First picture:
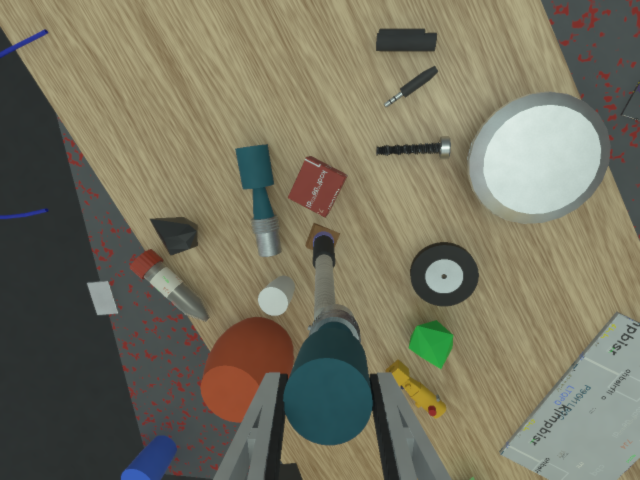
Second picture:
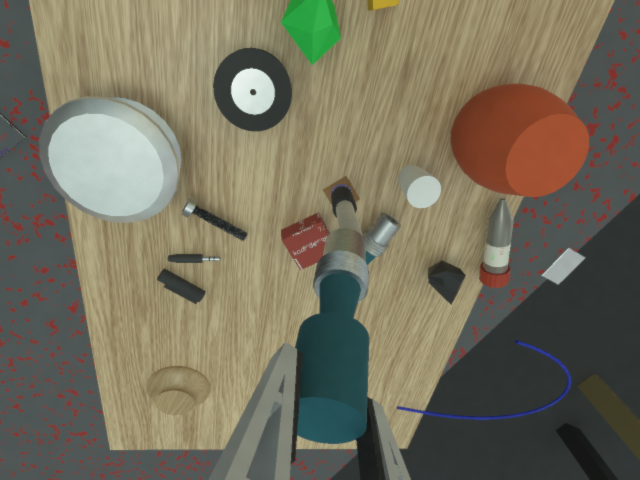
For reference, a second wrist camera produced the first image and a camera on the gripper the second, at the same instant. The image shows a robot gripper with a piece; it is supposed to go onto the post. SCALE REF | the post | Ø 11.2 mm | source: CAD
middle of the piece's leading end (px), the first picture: (336, 322)
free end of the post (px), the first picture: (325, 317)
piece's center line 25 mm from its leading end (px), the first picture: (334, 338)
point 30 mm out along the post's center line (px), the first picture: (326, 355)
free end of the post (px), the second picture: (353, 247)
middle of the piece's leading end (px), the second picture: (345, 244)
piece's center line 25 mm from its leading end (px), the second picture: (340, 282)
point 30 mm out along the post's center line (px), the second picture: (360, 275)
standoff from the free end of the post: 5 mm
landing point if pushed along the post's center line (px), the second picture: (345, 240)
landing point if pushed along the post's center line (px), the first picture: (336, 317)

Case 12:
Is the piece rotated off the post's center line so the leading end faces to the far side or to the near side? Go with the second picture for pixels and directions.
near side

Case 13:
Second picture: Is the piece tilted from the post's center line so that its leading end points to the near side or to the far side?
near side

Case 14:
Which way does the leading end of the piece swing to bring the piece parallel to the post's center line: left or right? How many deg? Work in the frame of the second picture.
left, 10.9°

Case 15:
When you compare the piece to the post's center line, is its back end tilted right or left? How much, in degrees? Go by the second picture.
left, 10.9°

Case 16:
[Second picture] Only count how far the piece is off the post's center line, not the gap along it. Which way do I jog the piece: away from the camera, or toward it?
away

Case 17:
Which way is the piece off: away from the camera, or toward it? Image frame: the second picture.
toward

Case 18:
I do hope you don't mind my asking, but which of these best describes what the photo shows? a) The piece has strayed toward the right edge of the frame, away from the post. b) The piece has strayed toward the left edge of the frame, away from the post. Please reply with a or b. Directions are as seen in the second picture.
b

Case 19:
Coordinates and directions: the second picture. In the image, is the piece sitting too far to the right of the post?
No
